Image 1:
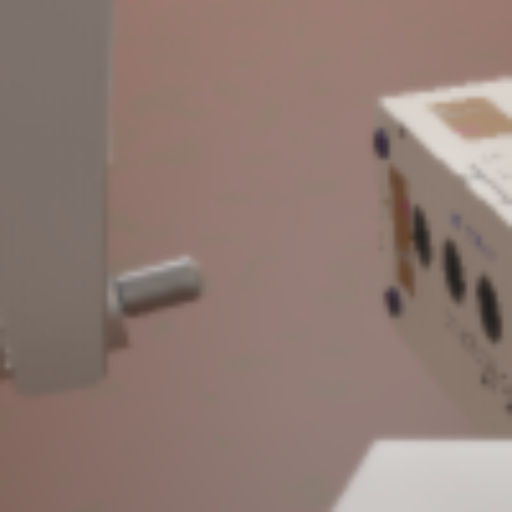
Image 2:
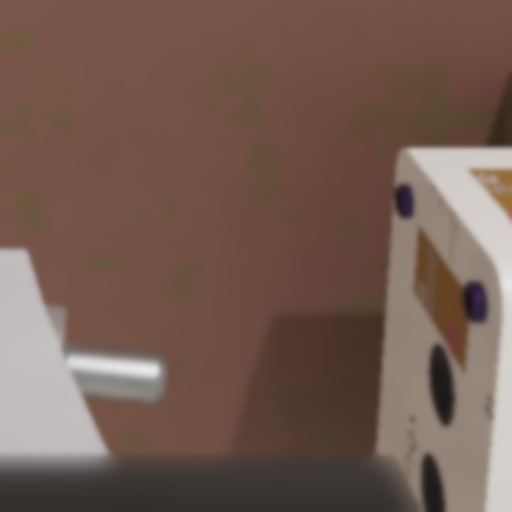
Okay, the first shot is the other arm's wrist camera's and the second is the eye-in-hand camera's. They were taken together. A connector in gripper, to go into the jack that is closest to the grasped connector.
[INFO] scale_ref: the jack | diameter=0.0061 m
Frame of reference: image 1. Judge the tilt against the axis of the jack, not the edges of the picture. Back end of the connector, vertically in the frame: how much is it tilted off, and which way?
5.3°, down
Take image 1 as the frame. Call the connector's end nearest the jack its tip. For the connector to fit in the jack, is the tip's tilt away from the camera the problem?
No
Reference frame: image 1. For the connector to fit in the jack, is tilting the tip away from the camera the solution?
Yes
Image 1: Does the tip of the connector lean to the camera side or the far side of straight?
It leans to the camera side, by 5.0°.
